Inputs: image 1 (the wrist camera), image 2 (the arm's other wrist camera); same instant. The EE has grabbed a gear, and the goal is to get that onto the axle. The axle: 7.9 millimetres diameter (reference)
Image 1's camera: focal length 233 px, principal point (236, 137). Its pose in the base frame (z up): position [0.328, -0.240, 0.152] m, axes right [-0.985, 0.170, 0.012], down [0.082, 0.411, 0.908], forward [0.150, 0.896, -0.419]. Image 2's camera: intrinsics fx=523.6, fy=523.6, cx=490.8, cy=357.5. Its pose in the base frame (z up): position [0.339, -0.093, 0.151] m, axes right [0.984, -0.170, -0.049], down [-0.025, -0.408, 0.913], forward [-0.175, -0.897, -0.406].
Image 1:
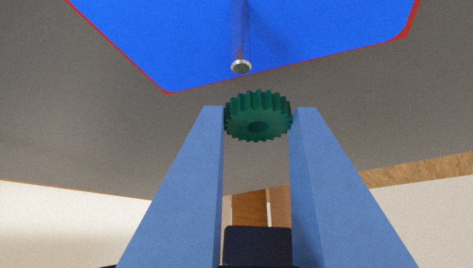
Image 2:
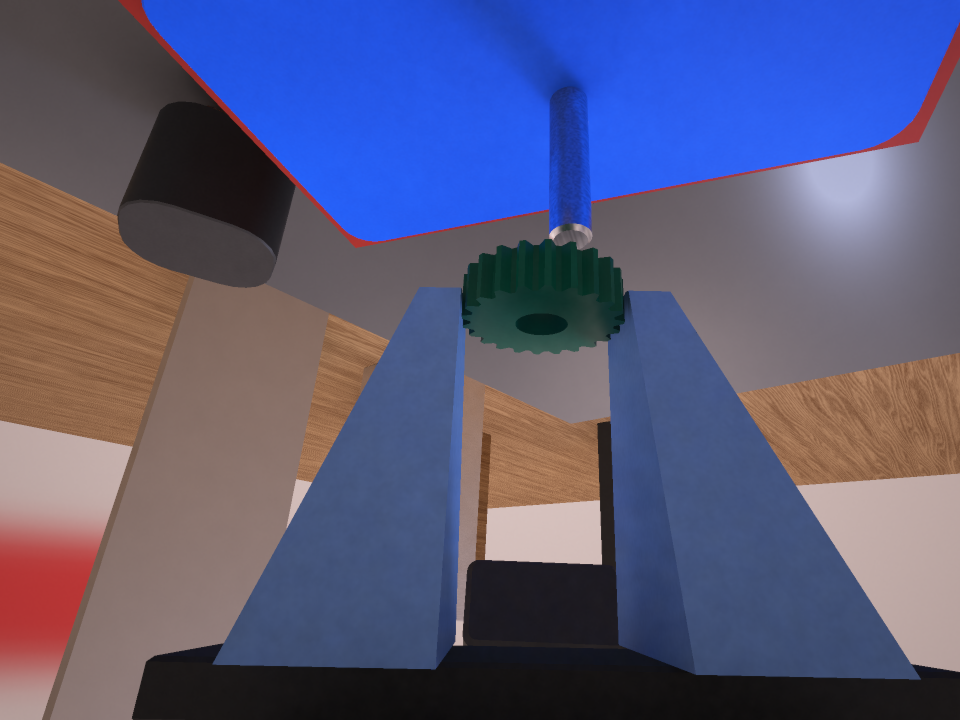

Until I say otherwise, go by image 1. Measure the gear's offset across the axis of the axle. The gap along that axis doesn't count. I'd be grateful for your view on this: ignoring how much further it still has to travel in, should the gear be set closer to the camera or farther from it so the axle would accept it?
closer
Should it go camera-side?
Yes.
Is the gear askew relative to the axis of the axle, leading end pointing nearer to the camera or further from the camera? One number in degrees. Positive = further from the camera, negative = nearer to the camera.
3
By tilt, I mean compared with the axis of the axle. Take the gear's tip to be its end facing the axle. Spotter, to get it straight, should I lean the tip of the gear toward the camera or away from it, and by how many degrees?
Toward the camera, 3°
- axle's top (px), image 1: (241, 68)
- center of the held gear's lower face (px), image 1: (256, 110)
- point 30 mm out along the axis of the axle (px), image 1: (243, 142)
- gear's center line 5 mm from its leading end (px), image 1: (257, 121)
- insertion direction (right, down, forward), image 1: [-0.01, -0.91, 0.42]
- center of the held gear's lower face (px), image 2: (542, 283)
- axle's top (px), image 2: (570, 240)
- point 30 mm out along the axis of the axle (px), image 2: (573, 395)
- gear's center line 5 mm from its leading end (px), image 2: (541, 311)
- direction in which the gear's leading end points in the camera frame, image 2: [0.05, -0.93, 0.36]
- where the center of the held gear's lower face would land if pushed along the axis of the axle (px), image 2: (542, 214)
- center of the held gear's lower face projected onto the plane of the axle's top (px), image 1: (255, 80)
